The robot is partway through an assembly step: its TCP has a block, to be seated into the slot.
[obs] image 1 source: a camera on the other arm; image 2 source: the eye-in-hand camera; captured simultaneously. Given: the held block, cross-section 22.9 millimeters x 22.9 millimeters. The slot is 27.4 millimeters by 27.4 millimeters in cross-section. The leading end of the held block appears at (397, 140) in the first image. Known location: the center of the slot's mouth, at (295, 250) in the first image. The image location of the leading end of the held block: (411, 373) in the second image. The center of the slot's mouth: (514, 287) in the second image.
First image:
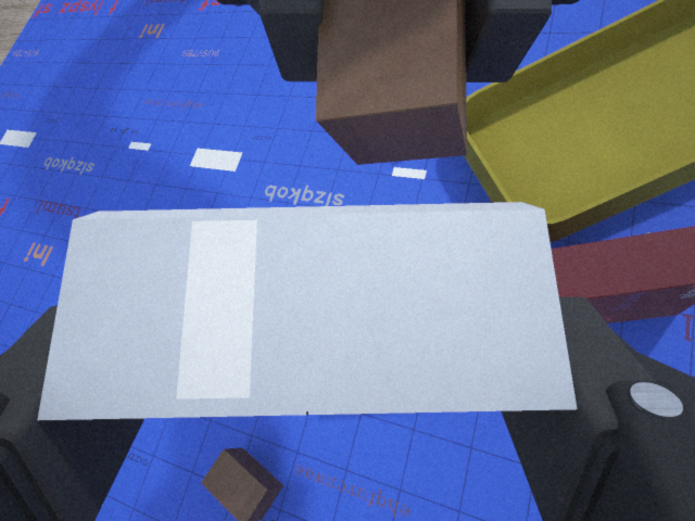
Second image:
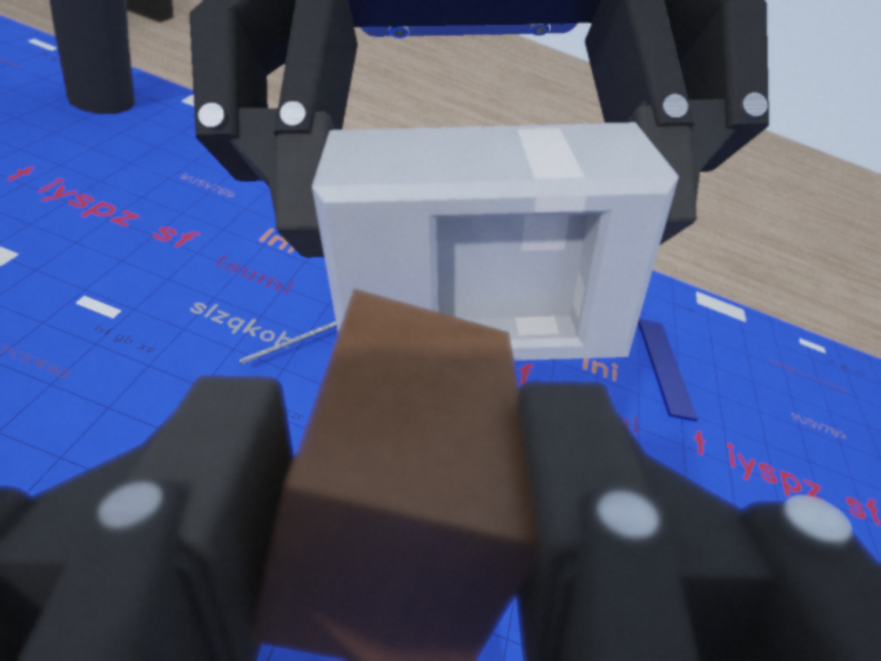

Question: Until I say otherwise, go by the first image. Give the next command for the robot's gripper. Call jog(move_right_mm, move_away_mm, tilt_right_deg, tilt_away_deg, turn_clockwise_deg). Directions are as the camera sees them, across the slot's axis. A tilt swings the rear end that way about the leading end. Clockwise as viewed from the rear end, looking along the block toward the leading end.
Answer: jog(-18.3, -0.4, -3, 11, -18)
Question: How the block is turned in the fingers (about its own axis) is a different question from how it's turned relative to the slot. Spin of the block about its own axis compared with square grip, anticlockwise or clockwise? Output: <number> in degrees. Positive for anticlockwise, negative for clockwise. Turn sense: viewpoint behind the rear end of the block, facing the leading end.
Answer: -17
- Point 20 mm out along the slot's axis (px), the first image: (297, 145)
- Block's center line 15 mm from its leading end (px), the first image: (398, 62)
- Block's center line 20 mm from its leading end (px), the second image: (400, 468)
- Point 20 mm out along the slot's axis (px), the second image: (531, 364)
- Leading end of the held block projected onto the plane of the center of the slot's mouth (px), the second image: (412, 291)
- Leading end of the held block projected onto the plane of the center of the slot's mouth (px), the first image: (404, 248)
